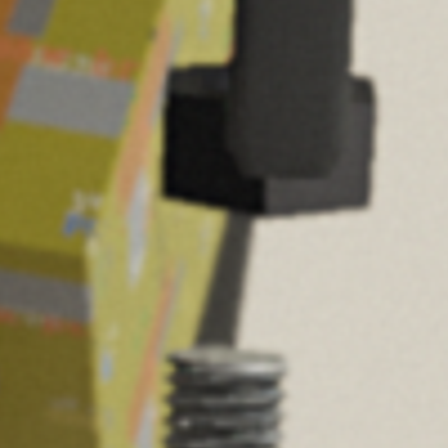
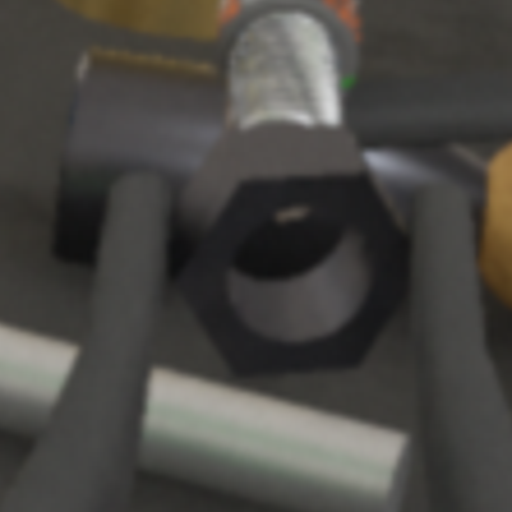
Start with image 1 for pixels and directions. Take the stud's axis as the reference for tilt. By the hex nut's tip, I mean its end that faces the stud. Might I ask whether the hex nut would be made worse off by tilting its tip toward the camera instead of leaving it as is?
No
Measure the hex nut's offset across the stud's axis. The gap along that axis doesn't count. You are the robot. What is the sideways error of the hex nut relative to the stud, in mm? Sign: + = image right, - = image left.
+1.8 mm
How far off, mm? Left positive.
-1.8 mm
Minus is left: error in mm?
1.8 mm
